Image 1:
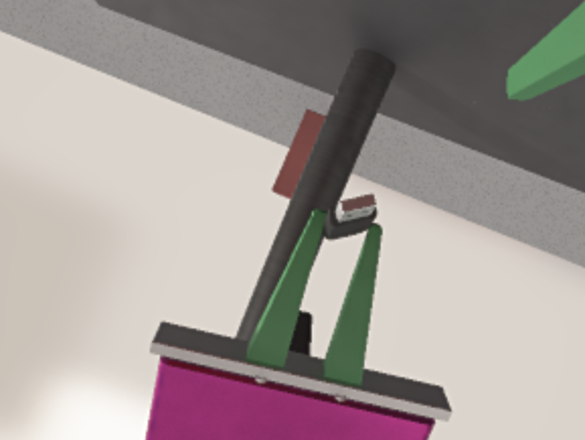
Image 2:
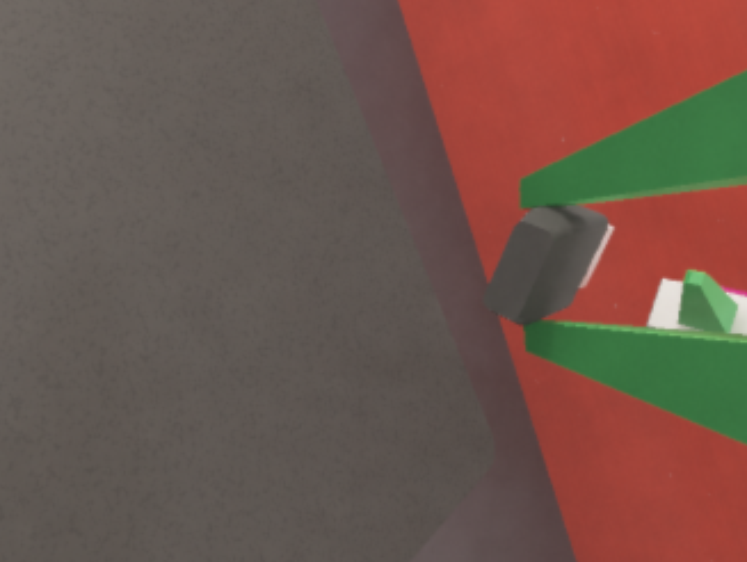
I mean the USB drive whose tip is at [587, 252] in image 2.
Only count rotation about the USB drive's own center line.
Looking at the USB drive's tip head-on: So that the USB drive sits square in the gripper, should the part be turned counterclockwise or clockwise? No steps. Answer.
Clockwise
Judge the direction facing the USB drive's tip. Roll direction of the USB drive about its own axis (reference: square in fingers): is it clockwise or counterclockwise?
Counterclockwise
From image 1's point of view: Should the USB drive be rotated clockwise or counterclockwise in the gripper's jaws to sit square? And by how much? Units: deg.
Clockwise, 26 degrees
